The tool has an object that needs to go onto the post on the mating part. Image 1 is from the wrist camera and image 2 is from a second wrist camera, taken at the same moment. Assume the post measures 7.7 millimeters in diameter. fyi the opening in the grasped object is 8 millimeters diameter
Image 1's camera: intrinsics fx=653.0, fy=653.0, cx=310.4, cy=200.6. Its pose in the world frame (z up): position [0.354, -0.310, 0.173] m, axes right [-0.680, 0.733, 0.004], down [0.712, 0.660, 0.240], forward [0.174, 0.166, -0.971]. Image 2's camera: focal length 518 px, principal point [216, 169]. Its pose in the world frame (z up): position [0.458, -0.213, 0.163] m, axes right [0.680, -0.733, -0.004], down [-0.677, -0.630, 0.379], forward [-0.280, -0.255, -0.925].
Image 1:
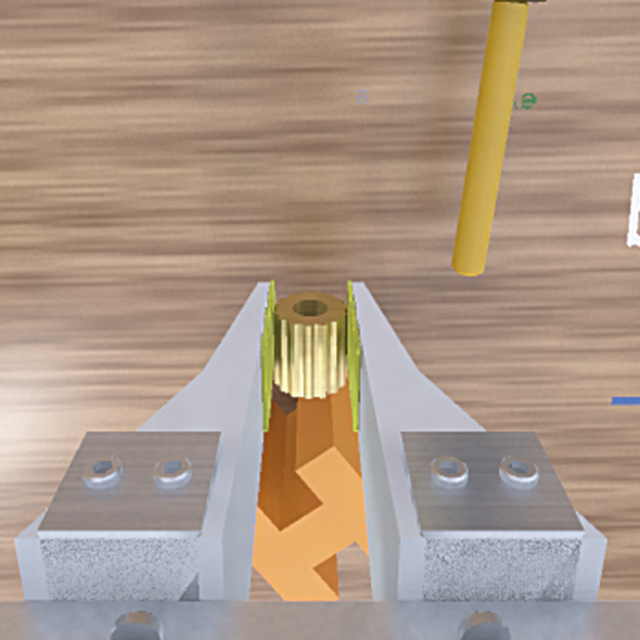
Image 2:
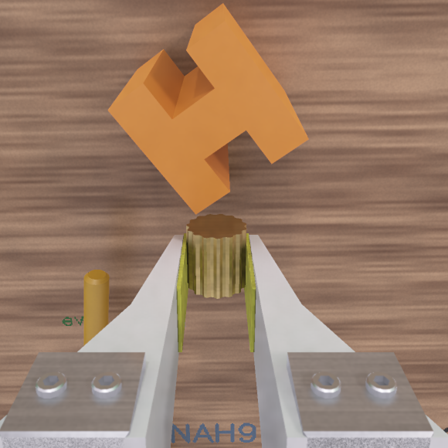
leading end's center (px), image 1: [310, 307]
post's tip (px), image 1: [466, 272]
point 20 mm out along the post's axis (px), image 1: [453, 349]
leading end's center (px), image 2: [216, 282]
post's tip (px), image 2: [96, 274]
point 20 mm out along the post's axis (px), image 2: [97, 216]
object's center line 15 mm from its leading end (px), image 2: [216, 234]
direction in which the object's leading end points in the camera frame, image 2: [0.00, 0.95, 0.31]
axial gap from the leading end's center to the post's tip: 8 mm
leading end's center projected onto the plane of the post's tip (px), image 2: [213, 305]
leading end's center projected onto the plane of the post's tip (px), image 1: [314, 273]
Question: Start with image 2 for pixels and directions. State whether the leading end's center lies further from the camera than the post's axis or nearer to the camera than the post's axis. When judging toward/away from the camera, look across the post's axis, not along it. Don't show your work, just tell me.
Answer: nearer
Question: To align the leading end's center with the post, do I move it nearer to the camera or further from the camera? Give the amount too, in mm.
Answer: further, 13 mm
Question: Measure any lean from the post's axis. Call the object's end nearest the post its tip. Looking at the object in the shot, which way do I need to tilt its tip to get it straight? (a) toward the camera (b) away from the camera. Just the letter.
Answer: b
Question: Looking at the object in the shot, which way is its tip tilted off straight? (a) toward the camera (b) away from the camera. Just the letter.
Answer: a
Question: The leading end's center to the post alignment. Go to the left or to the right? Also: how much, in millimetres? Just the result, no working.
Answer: left, 35 mm
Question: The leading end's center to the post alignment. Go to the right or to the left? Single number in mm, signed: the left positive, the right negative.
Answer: 35
